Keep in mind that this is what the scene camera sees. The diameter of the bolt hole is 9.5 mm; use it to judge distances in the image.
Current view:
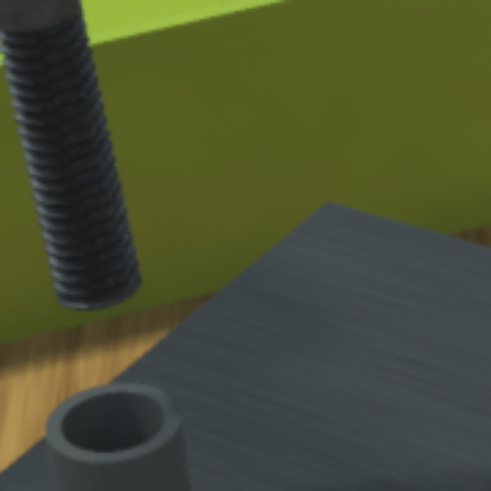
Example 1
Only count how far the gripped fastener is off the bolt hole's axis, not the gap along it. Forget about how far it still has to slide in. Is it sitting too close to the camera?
No
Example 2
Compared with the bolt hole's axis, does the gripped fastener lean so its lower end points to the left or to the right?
Right
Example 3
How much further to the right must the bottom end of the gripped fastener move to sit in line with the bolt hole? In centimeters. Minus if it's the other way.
-0.05
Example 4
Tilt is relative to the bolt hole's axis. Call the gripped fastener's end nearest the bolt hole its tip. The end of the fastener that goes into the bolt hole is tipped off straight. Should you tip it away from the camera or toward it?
away
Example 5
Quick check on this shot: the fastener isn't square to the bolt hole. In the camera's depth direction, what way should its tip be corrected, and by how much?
Away from the camera, 6.1°
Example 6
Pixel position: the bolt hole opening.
(112,421)
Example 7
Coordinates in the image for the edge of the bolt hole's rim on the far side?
(108,392)
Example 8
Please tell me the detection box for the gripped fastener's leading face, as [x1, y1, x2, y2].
[57, 270, 141, 311]
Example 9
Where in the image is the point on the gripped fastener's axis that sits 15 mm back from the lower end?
(65,139)
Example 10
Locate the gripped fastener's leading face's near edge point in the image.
(101,310)
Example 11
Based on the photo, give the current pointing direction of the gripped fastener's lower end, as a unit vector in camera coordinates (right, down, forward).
[0.19, 0.87, 0.45]
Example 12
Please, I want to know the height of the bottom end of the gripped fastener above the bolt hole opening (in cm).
1.21
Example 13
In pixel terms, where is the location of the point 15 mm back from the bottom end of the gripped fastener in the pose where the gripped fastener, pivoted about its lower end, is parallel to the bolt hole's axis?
(78,145)
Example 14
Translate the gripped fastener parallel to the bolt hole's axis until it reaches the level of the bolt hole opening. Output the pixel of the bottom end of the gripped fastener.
(115,403)
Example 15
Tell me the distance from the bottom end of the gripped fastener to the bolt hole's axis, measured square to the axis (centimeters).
0.30
